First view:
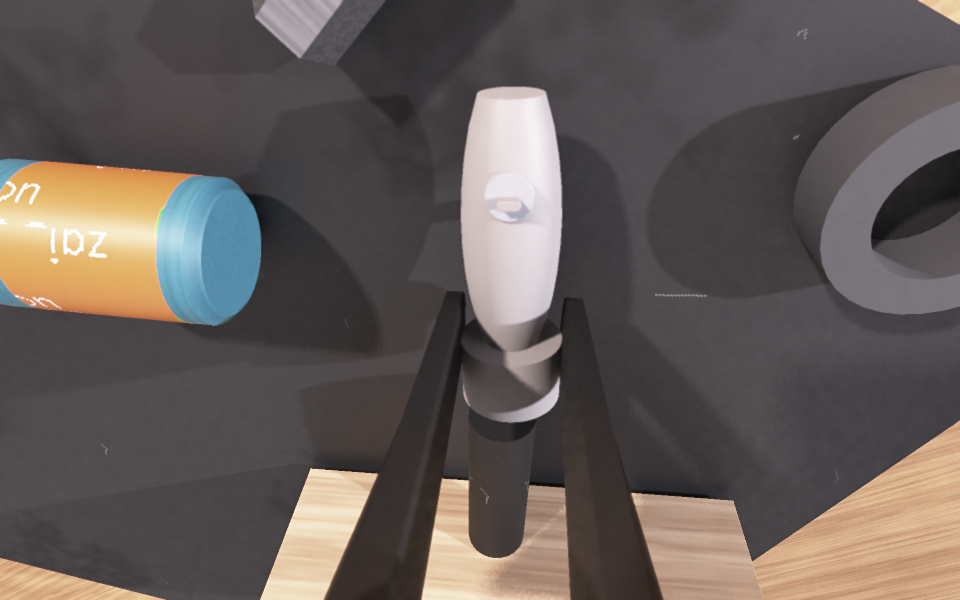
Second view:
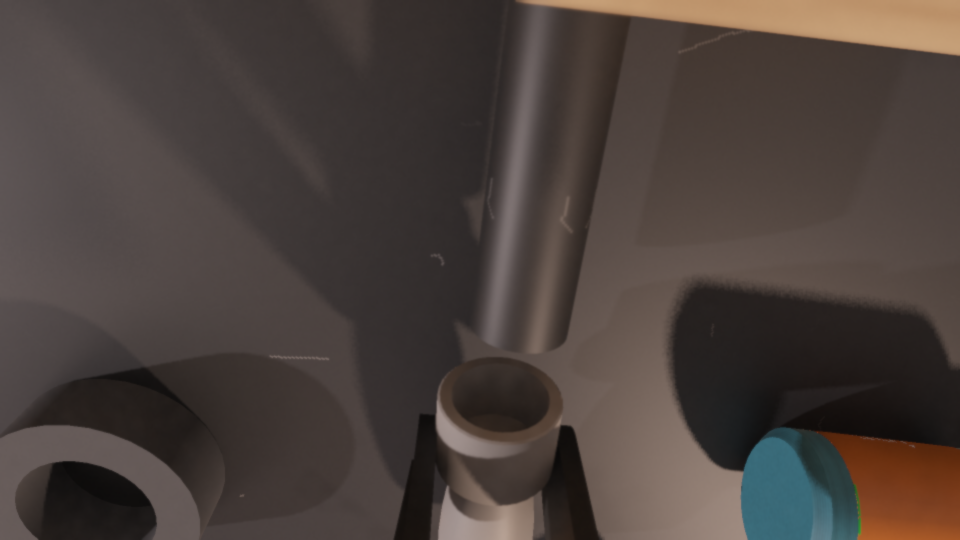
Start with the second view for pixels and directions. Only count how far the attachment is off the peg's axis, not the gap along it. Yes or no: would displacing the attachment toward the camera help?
No
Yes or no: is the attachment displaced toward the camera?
Yes
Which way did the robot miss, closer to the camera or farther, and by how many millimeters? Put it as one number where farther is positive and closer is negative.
-3.1 mm
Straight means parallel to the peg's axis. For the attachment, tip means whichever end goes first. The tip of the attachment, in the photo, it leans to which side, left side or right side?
left
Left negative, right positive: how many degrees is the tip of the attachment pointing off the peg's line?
-2°
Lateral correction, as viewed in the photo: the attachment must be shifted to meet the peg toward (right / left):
Right
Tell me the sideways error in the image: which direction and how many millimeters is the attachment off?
Left, 1.0 mm
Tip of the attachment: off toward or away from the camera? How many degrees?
Toward, 7°
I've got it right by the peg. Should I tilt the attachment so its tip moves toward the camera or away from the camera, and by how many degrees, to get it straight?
Tip away from the camera, 7°
